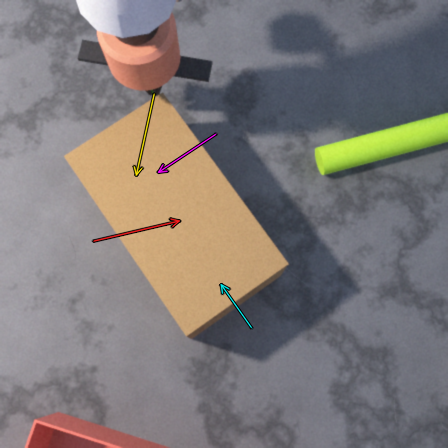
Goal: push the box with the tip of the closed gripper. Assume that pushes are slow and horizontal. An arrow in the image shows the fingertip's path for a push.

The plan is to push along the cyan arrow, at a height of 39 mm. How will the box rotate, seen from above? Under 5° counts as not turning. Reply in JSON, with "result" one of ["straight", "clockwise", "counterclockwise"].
{"result": "straight"}
